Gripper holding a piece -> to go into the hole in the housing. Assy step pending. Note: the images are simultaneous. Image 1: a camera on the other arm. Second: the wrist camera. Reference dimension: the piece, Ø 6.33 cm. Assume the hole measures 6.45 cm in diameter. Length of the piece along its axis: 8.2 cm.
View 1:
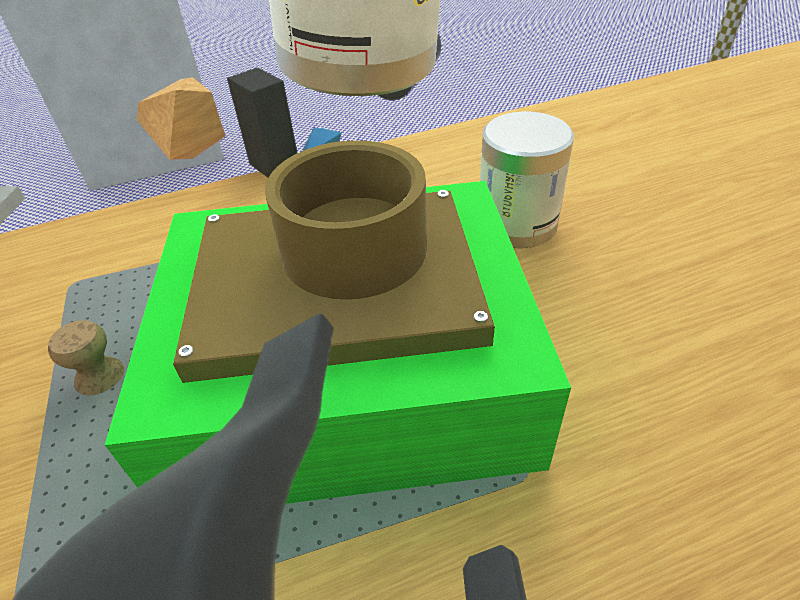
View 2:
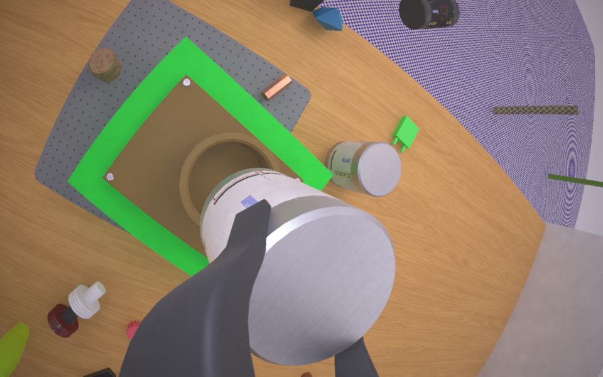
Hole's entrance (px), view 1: [345, 180]
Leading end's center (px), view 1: [356, 62]
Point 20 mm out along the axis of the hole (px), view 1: [340, 142]
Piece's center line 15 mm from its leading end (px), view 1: [355, 23]
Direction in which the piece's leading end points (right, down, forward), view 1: [-0.03, 0.70, 0.71]
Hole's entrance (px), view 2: [231, 185]
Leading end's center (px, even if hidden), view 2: [255, 222]
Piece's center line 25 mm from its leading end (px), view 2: [269, 239]
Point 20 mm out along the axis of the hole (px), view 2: [236, 189]
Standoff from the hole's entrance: 58 mm
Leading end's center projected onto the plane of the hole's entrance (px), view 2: [236, 203]
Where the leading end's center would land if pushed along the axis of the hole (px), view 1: [369, 187]
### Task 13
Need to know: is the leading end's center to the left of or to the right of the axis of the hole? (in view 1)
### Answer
Right
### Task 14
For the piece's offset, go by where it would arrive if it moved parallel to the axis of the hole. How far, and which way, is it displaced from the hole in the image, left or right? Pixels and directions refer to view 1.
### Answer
11 mm right
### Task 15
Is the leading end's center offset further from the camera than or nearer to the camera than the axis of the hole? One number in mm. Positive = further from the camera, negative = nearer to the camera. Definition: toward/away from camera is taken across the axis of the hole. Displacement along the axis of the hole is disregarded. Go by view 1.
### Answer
-8
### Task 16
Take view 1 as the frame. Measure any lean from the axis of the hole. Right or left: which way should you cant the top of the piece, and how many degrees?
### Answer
Left, 4.3 degrees
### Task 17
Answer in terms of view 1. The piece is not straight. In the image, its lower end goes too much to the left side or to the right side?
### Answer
left
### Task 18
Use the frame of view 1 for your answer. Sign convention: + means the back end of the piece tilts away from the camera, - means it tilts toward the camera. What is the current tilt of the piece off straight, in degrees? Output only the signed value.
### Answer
-1.6
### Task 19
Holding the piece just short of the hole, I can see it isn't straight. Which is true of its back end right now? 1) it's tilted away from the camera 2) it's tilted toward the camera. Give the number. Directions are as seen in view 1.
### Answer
2
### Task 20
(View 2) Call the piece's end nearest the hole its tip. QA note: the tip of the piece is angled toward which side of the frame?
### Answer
Left
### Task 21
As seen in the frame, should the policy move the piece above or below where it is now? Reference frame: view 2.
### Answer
Above
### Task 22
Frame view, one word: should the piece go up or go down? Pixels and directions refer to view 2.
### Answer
up
